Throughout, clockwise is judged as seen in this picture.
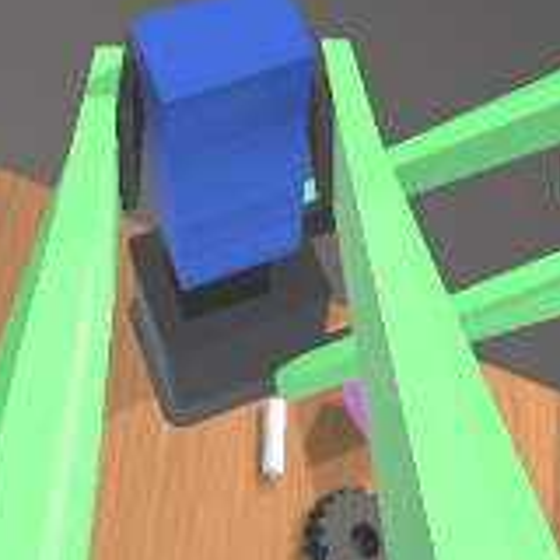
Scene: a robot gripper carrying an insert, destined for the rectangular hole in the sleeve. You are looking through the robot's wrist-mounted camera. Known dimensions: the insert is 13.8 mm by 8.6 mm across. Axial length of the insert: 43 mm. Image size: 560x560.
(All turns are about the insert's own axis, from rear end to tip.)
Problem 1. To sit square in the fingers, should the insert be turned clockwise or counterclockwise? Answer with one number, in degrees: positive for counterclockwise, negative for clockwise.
-19

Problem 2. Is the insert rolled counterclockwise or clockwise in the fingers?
counterclockwise
